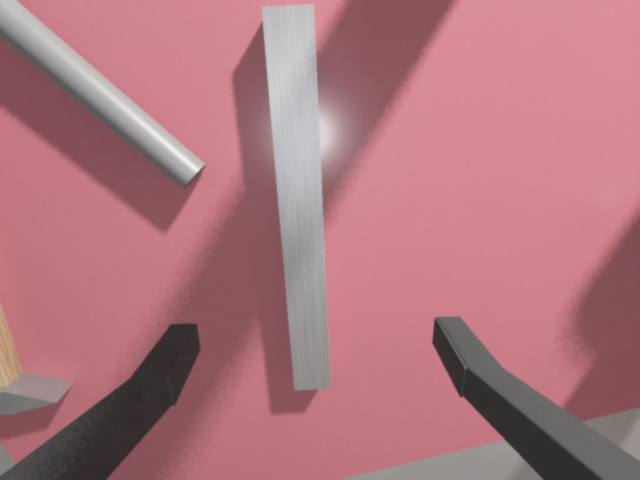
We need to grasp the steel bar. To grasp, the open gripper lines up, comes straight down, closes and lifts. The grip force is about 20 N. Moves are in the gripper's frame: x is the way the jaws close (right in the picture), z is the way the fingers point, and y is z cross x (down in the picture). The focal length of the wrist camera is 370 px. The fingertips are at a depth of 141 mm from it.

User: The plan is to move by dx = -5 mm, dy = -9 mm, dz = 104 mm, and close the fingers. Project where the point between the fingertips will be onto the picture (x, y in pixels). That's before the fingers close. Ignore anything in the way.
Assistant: (306, 227)

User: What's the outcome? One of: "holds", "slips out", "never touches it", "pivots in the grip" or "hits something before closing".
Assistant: never touches it

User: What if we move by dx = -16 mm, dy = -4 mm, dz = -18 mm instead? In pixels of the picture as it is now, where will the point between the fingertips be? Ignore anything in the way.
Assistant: (269, 356)

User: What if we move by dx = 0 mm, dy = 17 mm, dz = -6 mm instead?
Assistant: (317, 380)

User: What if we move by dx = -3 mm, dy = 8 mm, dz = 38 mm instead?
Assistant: (309, 301)

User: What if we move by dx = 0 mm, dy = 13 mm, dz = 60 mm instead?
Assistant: (315, 290)

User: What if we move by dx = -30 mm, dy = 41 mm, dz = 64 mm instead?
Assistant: (264, 332)

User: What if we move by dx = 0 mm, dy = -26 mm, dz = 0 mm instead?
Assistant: (315, 271)

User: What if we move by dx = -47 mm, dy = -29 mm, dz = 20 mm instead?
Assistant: (199, 247)
